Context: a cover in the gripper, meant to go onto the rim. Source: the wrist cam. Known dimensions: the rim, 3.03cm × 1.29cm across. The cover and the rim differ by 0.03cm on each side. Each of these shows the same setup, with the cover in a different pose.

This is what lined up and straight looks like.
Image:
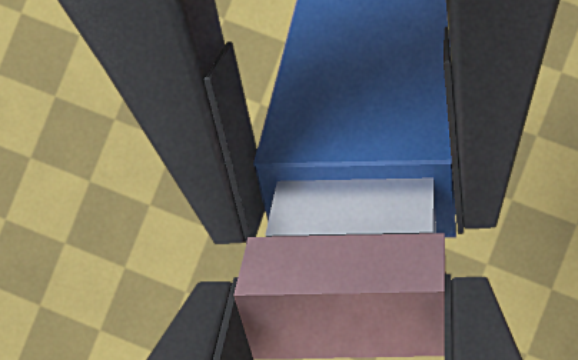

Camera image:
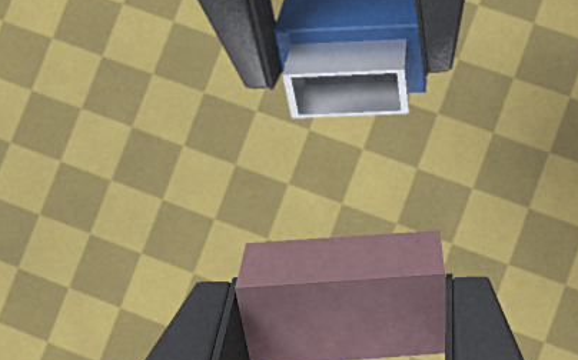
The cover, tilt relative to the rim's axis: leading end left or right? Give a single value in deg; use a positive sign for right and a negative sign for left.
-2
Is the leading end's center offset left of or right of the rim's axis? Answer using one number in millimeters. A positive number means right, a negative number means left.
6
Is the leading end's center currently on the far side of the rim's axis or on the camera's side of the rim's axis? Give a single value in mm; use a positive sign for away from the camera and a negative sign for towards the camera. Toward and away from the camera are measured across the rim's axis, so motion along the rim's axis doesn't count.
-8
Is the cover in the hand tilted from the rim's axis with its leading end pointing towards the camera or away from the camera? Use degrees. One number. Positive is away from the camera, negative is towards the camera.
11
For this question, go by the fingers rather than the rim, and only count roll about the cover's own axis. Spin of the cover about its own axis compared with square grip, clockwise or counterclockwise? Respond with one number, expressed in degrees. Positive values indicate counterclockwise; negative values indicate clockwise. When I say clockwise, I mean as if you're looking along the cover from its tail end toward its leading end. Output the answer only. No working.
0

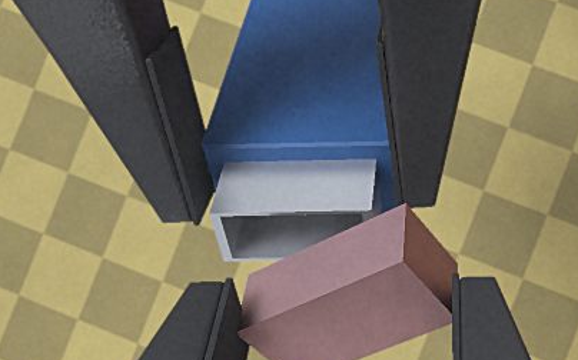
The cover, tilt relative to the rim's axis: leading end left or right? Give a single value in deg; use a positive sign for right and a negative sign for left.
0
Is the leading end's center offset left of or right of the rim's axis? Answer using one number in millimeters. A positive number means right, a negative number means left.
11
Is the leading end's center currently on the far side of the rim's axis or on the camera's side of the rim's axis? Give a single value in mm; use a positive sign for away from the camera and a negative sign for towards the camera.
-3
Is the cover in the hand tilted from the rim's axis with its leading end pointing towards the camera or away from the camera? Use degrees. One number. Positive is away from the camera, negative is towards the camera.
0
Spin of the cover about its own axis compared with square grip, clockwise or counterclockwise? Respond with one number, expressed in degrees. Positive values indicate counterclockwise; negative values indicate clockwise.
29

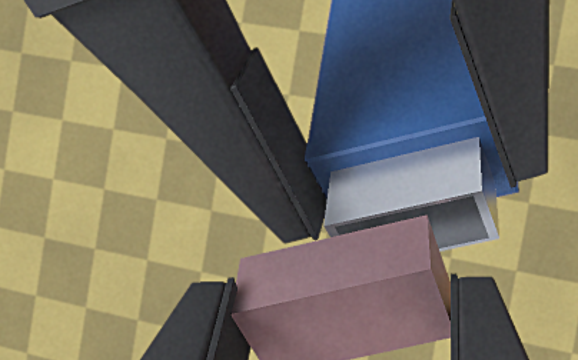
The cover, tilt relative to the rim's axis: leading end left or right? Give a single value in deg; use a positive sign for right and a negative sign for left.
-3
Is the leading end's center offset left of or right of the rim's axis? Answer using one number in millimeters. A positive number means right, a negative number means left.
-11
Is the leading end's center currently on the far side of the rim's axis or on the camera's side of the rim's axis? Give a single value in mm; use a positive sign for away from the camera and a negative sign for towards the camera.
5
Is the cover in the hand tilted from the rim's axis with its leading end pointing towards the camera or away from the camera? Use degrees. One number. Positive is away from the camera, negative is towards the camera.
5
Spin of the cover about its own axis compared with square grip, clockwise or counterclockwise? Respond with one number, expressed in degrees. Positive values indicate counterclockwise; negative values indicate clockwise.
12

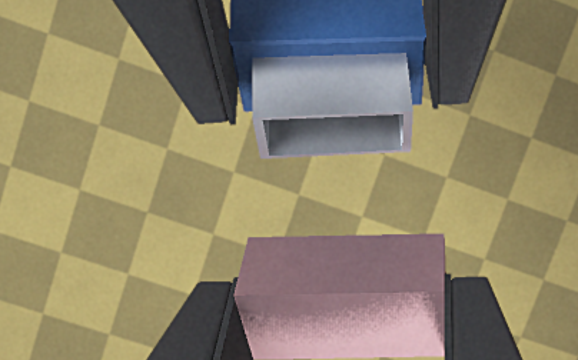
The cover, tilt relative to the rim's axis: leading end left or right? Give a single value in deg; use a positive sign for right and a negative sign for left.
7
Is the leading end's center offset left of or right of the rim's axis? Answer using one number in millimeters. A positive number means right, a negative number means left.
2
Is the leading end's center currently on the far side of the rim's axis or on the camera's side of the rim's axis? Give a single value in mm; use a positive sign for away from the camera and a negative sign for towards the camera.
4
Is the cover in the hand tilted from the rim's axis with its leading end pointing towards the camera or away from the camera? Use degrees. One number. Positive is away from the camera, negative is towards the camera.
15
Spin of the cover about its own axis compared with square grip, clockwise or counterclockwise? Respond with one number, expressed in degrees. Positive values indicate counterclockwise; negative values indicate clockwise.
0

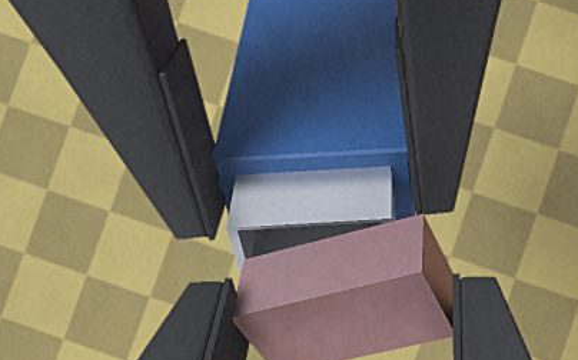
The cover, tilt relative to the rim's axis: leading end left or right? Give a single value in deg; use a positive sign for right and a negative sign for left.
3
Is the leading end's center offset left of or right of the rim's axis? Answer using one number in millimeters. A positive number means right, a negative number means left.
7
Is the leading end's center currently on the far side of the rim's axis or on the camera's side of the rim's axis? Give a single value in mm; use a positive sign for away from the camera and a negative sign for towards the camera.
-2
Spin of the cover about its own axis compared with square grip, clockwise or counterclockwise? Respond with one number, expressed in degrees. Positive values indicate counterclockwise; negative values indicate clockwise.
18

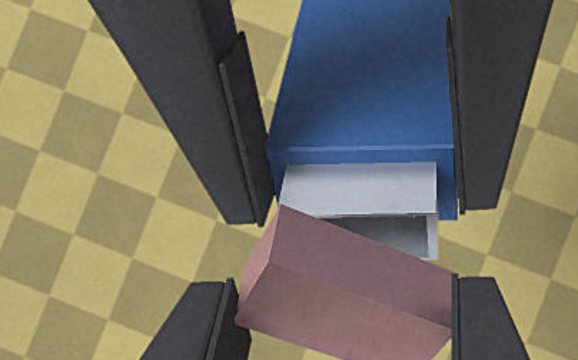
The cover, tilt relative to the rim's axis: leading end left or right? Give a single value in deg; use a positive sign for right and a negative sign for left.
0
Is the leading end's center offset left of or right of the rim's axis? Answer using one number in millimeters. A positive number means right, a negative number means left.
-1
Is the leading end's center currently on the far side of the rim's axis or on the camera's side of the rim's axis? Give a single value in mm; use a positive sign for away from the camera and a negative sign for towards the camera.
-2
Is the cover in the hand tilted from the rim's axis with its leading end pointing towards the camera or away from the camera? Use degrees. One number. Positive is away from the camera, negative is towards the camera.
0
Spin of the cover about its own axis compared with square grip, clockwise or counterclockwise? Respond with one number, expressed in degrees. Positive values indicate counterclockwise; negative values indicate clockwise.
-31

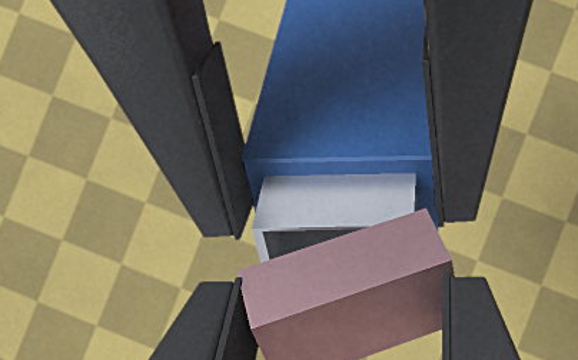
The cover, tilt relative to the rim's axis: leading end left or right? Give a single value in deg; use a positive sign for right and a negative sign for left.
-19
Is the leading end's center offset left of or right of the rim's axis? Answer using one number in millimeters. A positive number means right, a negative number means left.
2
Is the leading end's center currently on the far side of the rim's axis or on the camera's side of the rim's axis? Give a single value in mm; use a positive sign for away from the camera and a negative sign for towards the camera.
-3
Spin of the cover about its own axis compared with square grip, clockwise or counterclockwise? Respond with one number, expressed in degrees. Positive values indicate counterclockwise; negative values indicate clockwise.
5
